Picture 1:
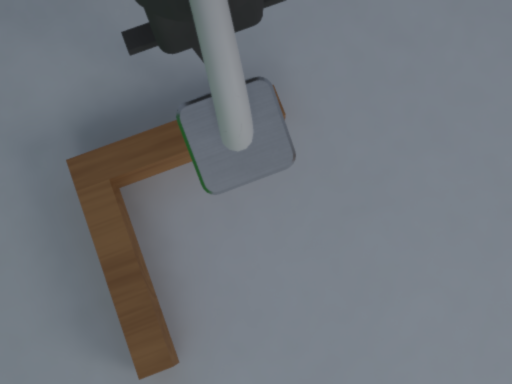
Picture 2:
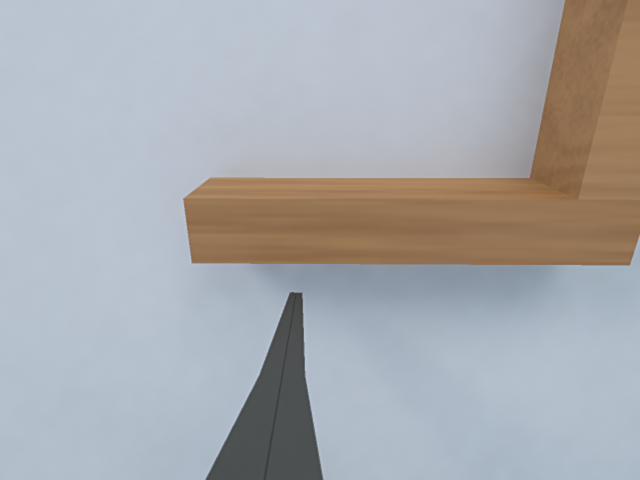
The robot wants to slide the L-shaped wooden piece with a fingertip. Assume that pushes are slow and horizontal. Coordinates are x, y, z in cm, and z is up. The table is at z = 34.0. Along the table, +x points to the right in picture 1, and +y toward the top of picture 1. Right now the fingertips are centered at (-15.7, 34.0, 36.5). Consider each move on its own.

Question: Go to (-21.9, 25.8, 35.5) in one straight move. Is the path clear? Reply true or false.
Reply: false

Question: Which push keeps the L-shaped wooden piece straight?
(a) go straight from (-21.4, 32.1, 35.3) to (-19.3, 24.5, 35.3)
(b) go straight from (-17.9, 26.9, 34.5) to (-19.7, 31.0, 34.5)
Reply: (a)

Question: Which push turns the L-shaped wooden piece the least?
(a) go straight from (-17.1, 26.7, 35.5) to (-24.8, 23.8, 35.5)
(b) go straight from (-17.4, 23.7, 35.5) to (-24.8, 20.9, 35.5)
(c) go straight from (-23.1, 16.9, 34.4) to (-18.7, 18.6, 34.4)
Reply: (a)
